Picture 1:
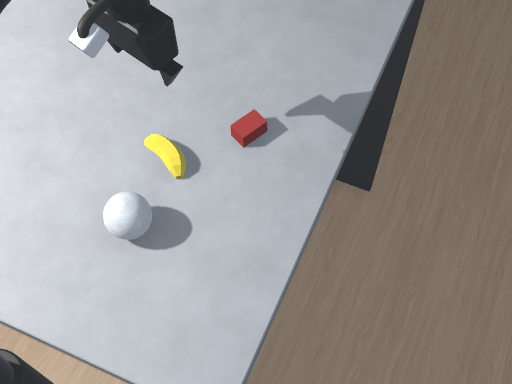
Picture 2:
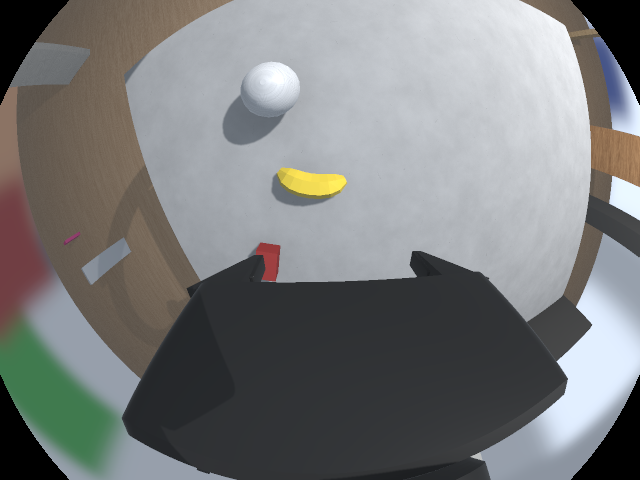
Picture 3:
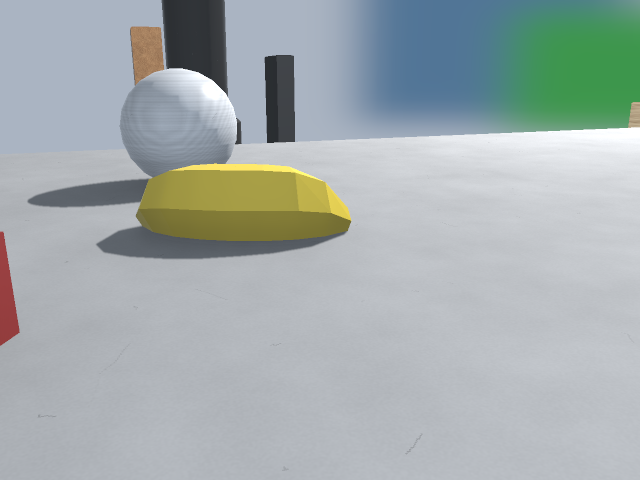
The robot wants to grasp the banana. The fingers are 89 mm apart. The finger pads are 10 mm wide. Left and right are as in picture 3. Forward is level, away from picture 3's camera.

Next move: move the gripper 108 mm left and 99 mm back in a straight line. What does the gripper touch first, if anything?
Nothing
